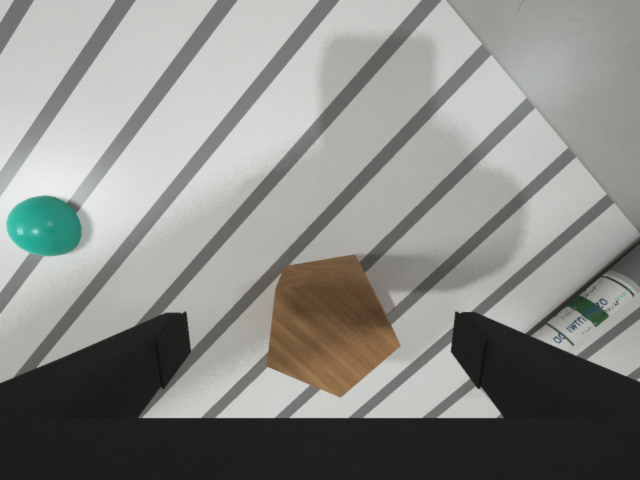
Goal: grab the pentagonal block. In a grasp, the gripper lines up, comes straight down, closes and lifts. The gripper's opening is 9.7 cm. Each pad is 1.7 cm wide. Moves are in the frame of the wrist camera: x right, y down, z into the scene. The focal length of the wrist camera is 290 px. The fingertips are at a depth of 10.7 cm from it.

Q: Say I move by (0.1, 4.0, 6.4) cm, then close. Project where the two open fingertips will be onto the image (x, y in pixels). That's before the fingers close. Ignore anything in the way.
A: (240, 365) and (405, 365)

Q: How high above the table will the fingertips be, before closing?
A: 1.1 cm

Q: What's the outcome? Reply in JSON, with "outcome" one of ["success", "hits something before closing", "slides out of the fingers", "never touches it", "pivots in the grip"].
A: {"outcome": "slides out of the fingers"}

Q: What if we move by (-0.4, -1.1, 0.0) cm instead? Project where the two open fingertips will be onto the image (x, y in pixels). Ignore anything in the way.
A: (177, 302) and (441, 302)

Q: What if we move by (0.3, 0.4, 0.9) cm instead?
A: (205, 335) and (449, 334)
